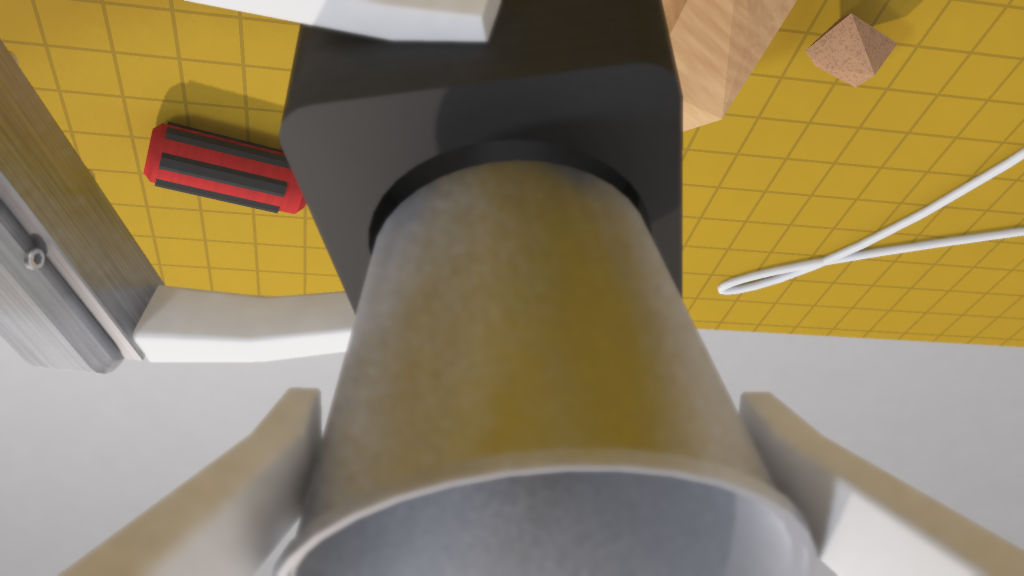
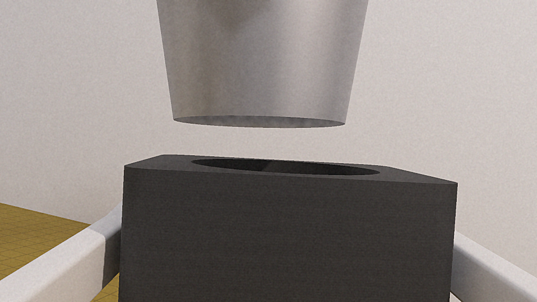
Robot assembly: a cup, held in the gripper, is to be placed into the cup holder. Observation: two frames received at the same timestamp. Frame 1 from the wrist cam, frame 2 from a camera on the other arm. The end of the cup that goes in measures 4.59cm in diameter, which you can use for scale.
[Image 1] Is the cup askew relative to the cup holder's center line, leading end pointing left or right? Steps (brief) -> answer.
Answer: Leading end at [512, 266]
50 mm back along its center line: [539, 546]
If it were straight, that would be at [522, 553]
The difference has a component of 16.8 px right
At about 7.61 px/mm, that's 16.8 / 7.61 = 2.2 mm
Its back end leans asin(2.2 / 50) = 3° that way, so its leading end points left
Final answer: left
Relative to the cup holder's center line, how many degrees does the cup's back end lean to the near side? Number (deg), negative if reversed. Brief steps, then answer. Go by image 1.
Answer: If it were straight, the cup would be seen about 49° from end-on
It's seen about 47° from end-on
Its back end leans 49 - 47 = 2° to the near side, so its leading end points to the far side
Final answer: 2
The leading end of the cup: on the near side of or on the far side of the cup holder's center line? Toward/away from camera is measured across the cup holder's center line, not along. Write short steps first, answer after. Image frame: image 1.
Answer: Image 1: leading end at [512, 266], cup holder at [510, 246]
Image 2: leading end at [259, 122], cup holder at [284, 165]
Let g be the gap along the axis, d the offset away from image 1's camera, and s the offset to the right in image 1
s ≈ 0.2 mm
In image 1 it looks 3.3 mm out along the axis: 0.74 g + 0.67 d = 3.3
In image 2 it looks -7.5 mm across the axis (right is positive): 1.0 d + 0.02 s = -7.5
Solving: g = 11.3 mm, d = -7.5 mm
Final answer: near side
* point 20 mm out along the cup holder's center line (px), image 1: [513, 336]
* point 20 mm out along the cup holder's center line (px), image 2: [289, 91]
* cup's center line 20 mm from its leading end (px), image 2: [261, 49]
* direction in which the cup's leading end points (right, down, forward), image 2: [-0.02, 1.00, -0.01]
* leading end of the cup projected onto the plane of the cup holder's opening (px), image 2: [257, 164]
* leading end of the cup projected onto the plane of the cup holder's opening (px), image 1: [510, 217]
